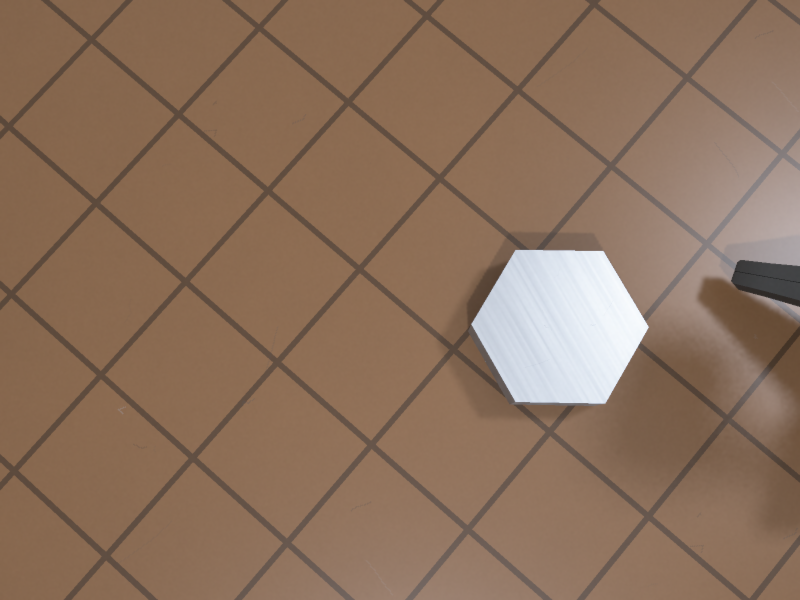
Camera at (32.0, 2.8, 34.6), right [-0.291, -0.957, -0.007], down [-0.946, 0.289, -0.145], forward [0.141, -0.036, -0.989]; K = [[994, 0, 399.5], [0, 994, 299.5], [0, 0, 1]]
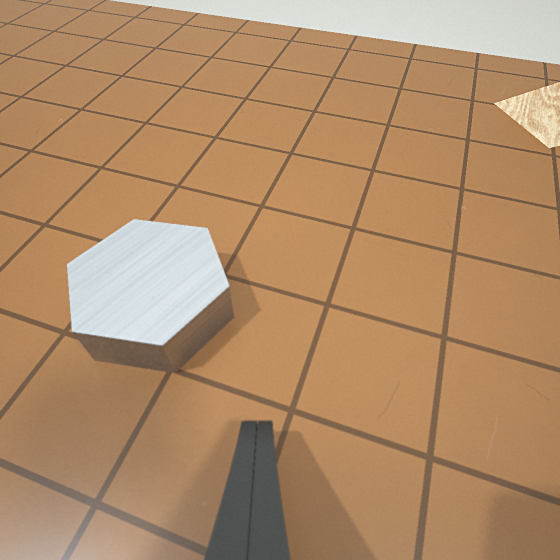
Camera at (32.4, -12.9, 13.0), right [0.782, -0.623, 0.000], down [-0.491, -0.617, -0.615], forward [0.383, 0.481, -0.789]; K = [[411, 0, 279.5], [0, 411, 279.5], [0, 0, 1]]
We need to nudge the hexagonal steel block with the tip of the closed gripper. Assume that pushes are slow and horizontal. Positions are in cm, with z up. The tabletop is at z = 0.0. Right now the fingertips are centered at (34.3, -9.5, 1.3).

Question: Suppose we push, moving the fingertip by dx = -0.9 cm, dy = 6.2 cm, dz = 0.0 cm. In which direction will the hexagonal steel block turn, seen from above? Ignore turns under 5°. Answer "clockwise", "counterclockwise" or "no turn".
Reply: clockwise
